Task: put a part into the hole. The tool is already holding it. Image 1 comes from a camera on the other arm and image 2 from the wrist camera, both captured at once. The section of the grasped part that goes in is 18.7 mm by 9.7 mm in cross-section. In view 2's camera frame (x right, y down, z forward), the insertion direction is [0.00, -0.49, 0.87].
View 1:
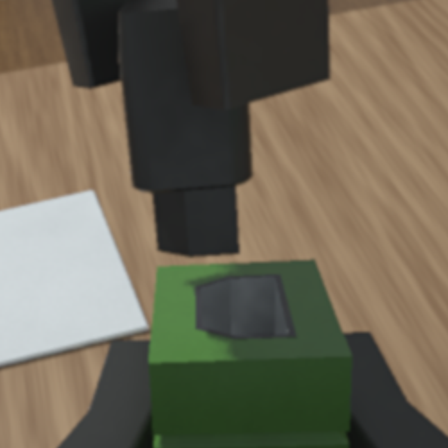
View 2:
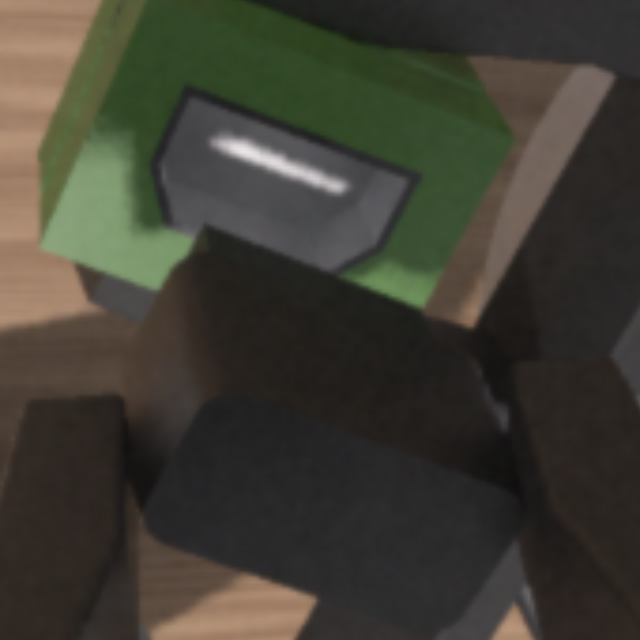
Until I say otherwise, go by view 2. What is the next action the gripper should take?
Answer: Swing the part's back end 2 degrees toward the camera, pivoting on its leading end. Shift the part 1.6 mm right and 5.3 mm toward the camera. Then guide it straight in.
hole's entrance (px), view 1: x=241, y=305
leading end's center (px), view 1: x=199, y=231
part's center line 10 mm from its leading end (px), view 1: x=193, y=151
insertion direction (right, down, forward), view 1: [0.08, 0.91, 0.40]
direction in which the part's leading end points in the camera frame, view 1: [0.11, 0.90, 0.41]
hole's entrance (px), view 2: x=273, y=194
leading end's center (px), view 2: x=284, y=315
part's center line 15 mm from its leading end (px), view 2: x=309, y=416
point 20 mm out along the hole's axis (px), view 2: x=304, y=302
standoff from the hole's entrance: 11.0 mm
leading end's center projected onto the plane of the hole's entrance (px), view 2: x=269, y=255
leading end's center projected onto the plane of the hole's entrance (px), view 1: x=202, y=312
